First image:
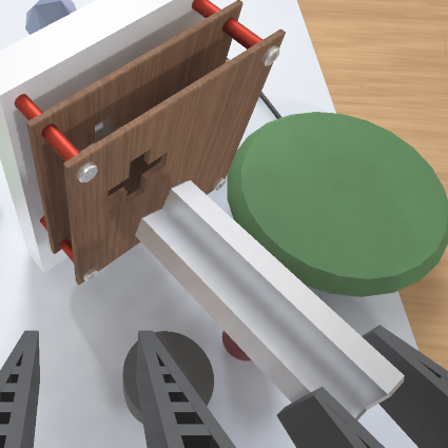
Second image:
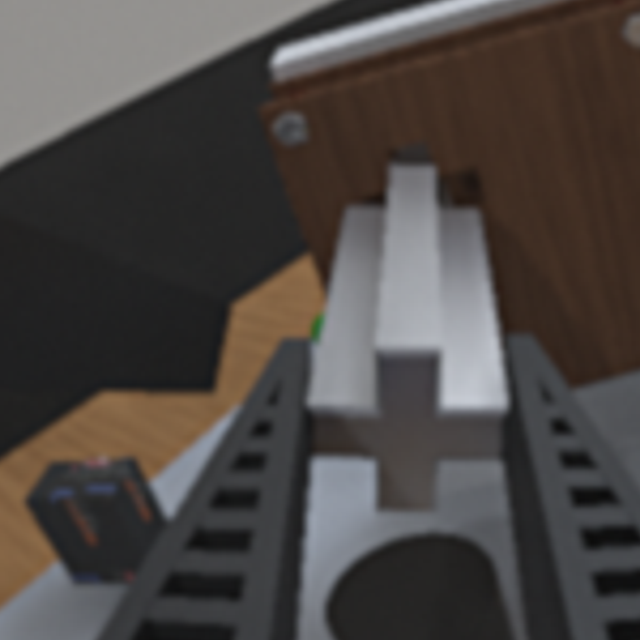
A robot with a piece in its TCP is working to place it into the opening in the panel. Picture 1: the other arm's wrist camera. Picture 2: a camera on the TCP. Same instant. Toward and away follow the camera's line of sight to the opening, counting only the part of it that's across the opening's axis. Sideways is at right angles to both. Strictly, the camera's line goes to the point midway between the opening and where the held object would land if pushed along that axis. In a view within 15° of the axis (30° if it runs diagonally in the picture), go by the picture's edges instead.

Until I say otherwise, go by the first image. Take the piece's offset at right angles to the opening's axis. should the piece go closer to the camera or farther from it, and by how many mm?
farther from the camera, 3 mm
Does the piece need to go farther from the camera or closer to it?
Farther from the camera, by 3 mm.
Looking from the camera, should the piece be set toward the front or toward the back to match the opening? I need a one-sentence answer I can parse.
It should be set toward the back.
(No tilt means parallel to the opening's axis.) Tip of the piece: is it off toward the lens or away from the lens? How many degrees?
Away from the lens, 3°
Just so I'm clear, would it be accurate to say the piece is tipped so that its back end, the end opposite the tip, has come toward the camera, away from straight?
Yes
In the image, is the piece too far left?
Yes
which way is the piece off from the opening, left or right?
left
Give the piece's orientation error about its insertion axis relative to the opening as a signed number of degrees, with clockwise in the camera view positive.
17°
